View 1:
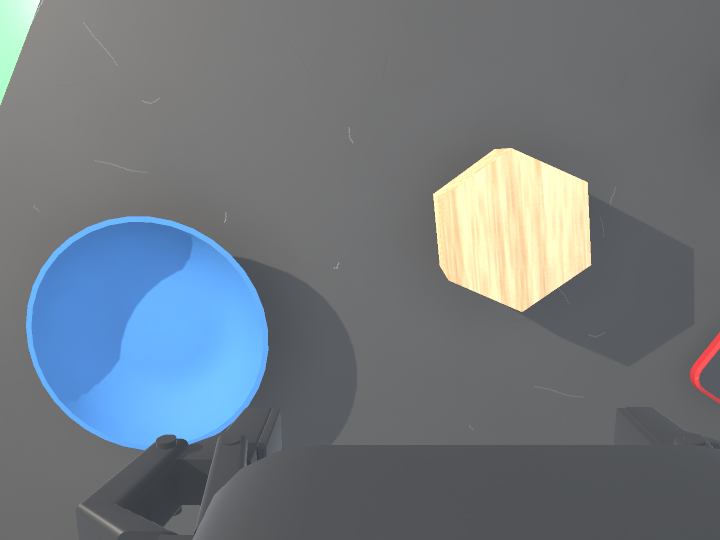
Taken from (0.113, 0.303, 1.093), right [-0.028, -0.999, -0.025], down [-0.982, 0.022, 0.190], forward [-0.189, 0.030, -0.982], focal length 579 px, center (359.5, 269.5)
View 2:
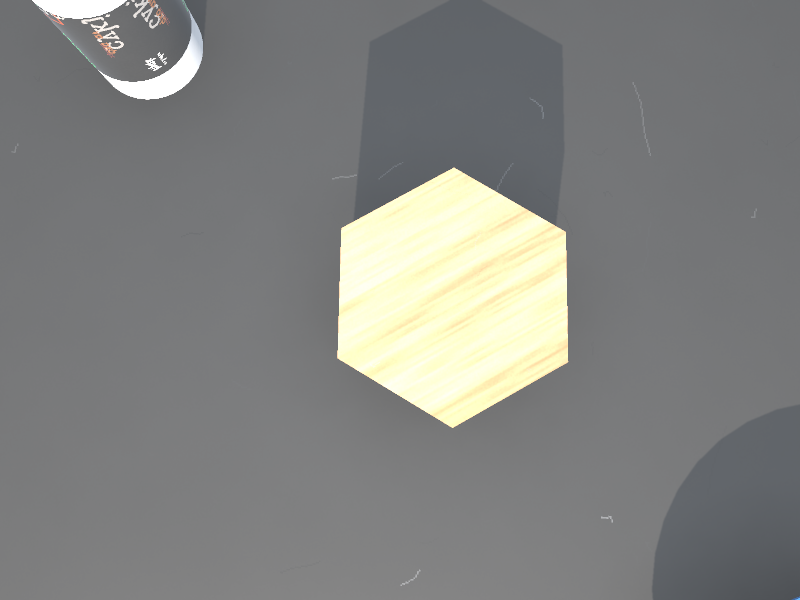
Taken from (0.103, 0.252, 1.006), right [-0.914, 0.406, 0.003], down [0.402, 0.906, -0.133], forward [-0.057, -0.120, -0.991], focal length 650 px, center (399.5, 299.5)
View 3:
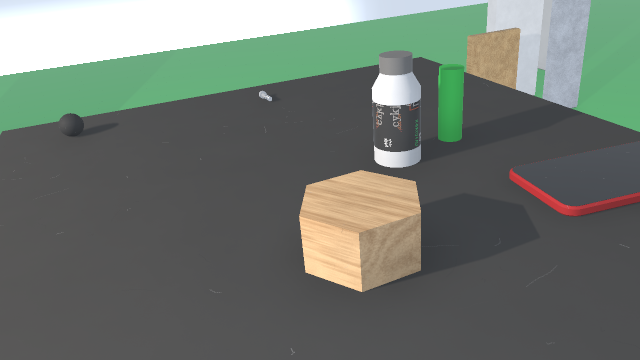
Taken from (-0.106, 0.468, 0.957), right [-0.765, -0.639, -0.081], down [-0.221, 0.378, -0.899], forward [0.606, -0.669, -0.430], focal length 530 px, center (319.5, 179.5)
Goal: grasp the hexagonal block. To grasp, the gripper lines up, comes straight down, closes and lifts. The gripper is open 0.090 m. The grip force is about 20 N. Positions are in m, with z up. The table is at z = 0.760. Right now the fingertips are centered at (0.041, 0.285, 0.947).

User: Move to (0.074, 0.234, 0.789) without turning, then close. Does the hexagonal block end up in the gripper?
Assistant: Yes

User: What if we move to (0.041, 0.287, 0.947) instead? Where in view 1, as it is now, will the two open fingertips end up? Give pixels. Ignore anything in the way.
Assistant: (275, 427) and (608, 427)
